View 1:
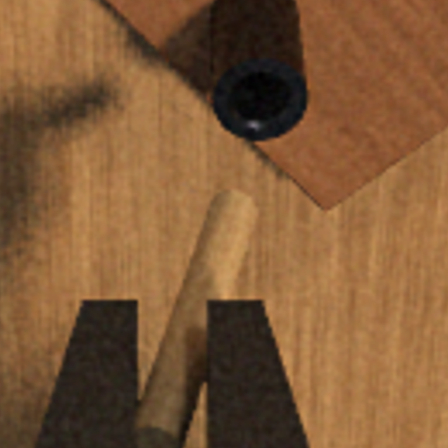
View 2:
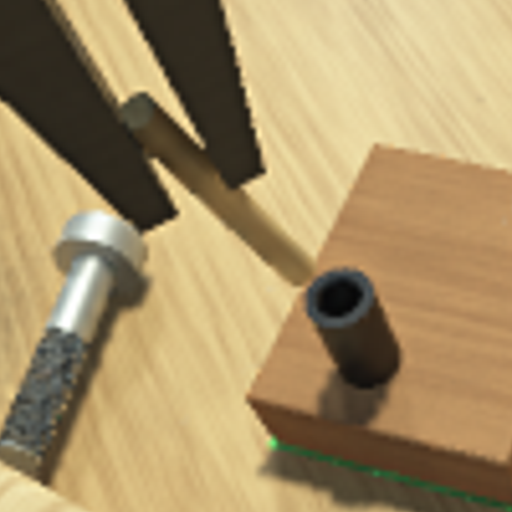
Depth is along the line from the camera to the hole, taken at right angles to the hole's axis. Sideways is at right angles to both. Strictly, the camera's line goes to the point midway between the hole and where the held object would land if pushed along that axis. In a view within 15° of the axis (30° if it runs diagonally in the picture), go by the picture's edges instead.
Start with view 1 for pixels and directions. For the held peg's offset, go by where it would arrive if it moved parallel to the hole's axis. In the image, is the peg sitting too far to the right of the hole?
No

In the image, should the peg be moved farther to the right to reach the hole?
Yes

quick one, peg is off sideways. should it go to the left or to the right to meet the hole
to the right

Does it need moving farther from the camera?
No.

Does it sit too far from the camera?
Yes.

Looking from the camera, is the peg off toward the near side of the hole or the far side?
Far side

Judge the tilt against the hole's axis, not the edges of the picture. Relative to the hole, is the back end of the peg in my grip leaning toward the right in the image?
No

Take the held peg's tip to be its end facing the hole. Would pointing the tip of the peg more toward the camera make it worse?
No

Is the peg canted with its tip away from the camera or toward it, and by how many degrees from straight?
Tip away from the camera, 2°

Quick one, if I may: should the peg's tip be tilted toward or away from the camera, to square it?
Toward
